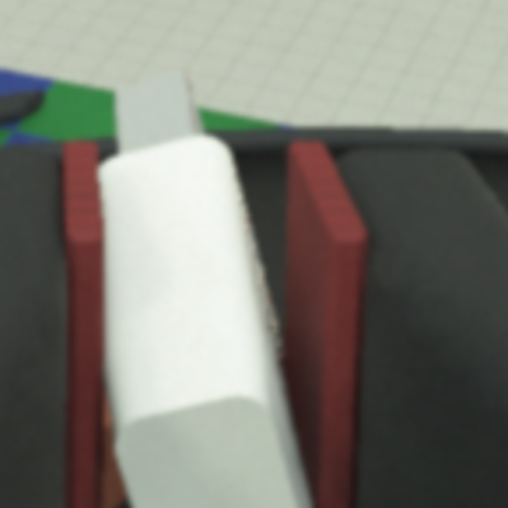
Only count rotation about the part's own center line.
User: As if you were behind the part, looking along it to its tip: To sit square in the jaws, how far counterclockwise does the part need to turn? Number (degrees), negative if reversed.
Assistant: -16
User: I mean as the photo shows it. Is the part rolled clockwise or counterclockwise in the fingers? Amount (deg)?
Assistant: counterclockwise, 16°
